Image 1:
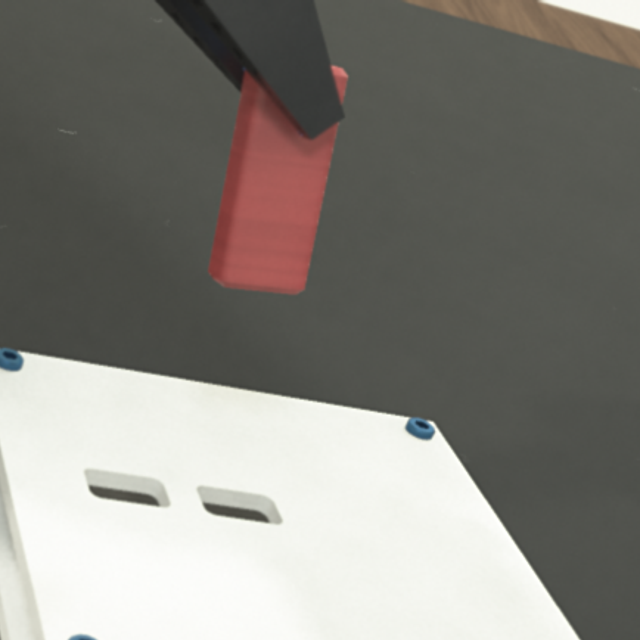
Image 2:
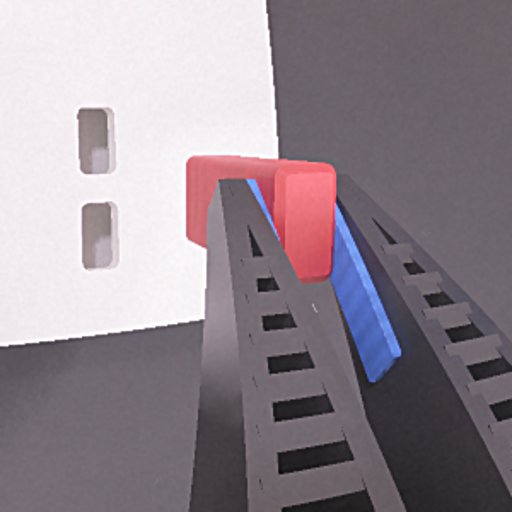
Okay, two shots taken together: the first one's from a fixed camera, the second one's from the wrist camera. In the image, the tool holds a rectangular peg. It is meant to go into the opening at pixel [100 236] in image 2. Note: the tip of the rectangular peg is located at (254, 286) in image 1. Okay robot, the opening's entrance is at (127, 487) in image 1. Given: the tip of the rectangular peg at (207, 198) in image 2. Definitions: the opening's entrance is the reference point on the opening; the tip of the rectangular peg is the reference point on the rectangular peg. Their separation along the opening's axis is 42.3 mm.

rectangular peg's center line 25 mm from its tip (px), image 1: (284, 133)

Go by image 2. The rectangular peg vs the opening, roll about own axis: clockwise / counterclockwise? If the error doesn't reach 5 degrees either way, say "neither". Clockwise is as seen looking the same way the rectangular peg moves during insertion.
neither

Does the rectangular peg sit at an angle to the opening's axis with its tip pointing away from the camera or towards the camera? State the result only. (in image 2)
away

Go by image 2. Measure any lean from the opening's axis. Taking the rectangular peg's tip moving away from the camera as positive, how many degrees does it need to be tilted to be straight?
-14.1°
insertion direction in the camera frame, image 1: [-0.24, 0.83, 0.50]

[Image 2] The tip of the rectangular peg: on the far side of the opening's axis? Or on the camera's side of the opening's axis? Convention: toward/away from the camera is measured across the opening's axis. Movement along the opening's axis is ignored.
camera's side
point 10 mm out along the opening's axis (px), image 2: (121, 238)

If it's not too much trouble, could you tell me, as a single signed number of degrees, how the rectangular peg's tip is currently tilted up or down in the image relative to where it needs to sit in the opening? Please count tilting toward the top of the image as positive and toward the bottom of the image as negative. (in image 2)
+6.3°

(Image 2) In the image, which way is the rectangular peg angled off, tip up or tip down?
Tip up
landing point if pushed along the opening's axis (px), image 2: (98, 197)
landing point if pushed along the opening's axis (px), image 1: (173, 494)
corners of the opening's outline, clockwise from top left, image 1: (81, 466), (162, 479), (173, 509), (91, 497)
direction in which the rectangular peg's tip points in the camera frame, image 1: [-0.13, 0.95, 0.29]

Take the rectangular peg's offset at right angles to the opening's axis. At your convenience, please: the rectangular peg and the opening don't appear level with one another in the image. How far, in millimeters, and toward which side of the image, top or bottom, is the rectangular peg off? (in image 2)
Toward the top, 9 mm

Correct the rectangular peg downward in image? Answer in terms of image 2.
Yes
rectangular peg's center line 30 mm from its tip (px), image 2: (286, 219)
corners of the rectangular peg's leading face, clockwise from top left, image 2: (189, 161), (225, 160), (225, 233), (188, 236)

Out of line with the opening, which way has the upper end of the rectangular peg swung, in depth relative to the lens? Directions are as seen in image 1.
Away from the lens
